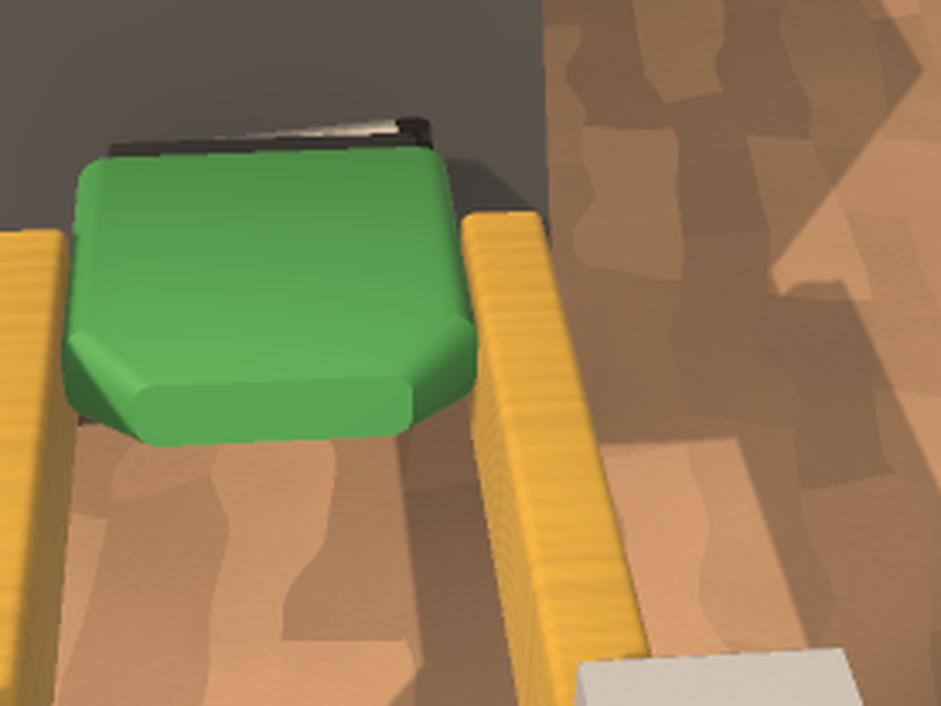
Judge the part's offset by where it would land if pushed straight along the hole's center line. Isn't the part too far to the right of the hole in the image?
No
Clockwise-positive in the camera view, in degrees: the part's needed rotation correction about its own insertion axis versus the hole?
-4.9°
